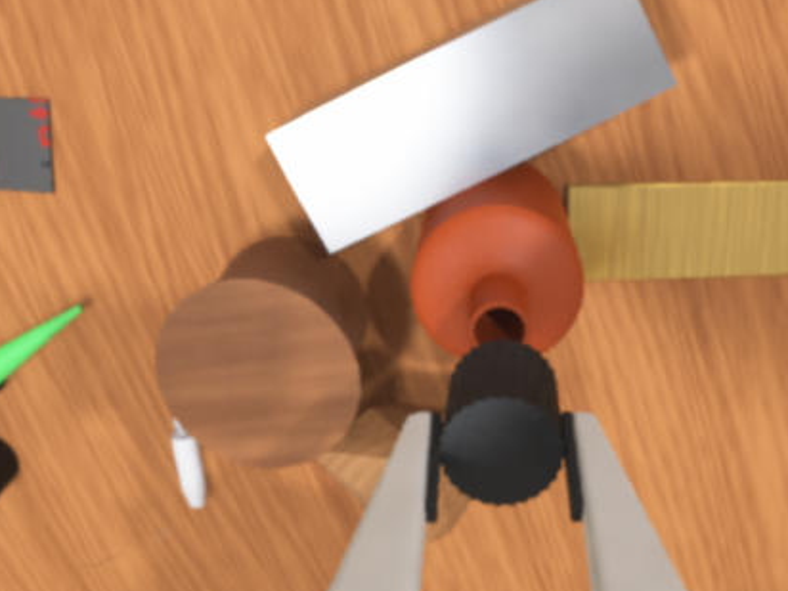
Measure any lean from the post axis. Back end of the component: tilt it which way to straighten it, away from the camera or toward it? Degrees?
Away from the camera, 4.0°
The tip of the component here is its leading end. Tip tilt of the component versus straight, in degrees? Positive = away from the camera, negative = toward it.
+4.0°
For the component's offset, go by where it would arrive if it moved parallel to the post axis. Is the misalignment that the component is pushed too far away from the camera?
No
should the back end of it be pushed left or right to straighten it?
right
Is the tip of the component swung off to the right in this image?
Yes.
